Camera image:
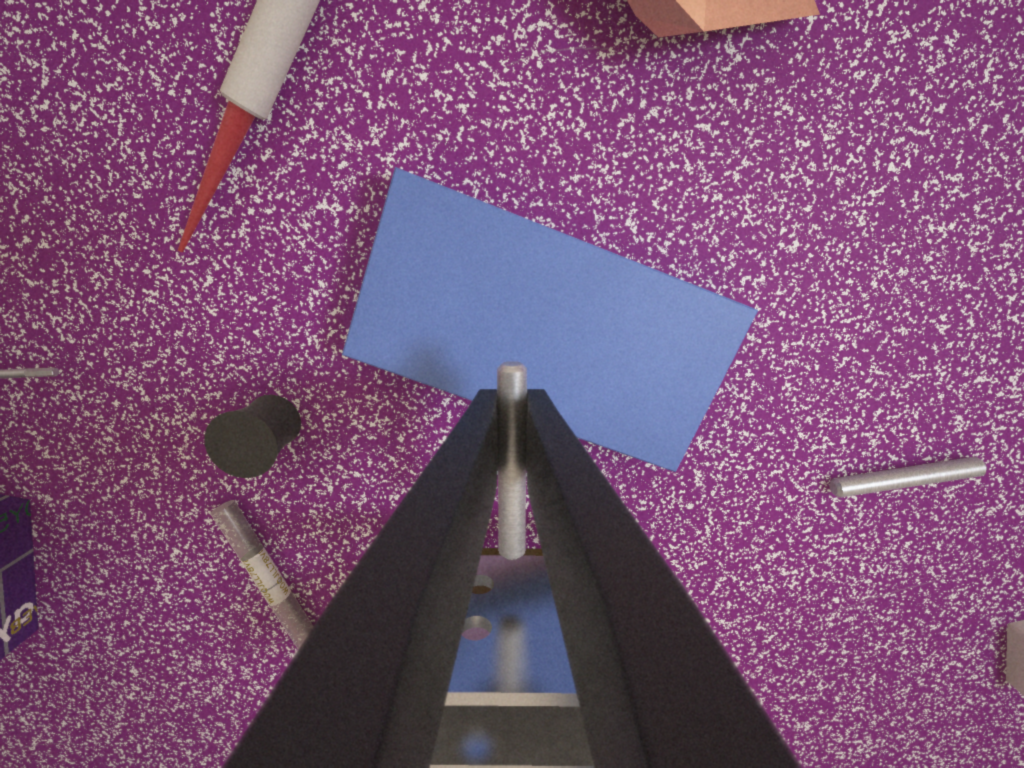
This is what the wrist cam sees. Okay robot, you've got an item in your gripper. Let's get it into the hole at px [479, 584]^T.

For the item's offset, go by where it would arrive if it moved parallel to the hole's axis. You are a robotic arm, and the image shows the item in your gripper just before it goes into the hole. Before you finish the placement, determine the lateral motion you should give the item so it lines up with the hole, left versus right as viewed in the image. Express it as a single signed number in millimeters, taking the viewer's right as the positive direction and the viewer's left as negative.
-9 mm
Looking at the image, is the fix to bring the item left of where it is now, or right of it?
The fix is to bring it left.
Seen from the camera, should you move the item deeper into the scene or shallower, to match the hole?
Deeper
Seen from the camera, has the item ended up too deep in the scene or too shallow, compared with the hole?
Too shallow
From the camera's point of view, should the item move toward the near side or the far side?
Toward the far side.
